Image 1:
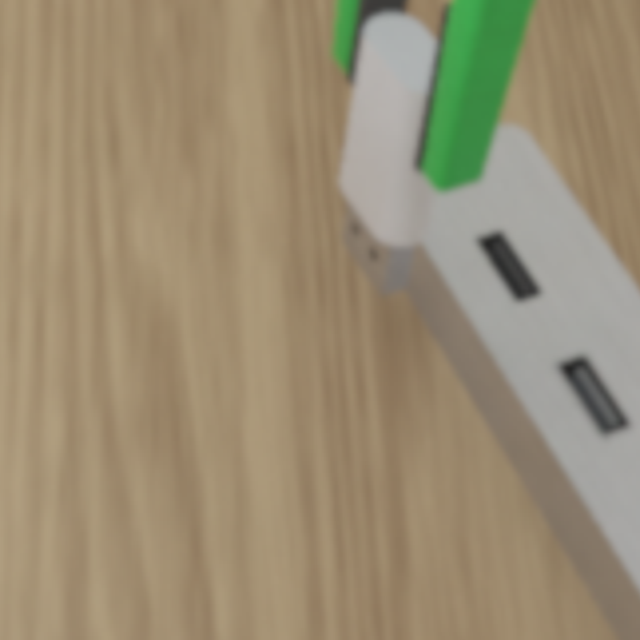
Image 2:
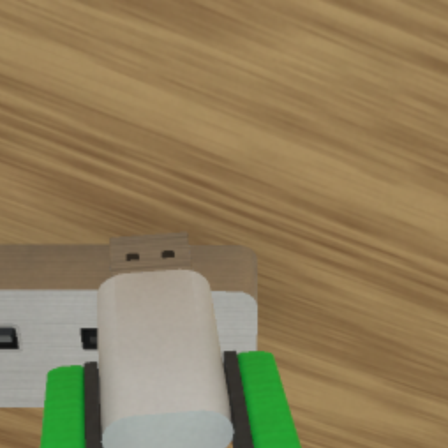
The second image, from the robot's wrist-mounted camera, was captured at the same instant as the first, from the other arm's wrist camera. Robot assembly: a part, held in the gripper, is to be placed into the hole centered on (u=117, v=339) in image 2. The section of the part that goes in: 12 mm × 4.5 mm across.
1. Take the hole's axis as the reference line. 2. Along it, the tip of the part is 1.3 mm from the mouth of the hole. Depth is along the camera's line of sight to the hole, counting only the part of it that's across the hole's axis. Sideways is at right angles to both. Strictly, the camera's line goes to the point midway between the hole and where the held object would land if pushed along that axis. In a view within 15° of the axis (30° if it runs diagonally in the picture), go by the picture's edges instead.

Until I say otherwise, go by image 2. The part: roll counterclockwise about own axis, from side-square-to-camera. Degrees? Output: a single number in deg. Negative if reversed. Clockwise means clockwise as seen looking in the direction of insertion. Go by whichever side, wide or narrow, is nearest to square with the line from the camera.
-1
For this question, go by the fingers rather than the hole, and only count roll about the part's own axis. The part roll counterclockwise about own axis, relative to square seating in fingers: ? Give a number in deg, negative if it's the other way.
0
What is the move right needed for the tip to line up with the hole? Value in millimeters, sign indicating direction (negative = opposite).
-3
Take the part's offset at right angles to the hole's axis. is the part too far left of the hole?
no
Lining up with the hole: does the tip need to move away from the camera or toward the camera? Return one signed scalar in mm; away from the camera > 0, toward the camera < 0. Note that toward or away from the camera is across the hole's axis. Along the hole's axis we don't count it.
21
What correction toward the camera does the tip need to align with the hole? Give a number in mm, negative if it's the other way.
-21
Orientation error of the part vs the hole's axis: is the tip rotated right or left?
left
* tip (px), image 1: (373, 264)
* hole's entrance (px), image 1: (508, 265)
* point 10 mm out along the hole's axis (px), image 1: (524, 226)
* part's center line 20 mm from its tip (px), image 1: (390, 167)
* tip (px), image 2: (148, 245)
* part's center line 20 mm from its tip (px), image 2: (157, 328)
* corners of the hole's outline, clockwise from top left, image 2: (79, 327), (152, 328), (154, 350), (82, 350)
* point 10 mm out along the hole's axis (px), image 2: (110, 378)
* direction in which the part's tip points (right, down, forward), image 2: [-0.09, -0.70, 0.70]
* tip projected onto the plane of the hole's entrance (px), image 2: (149, 241)
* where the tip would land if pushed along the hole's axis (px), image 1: (371, 269)
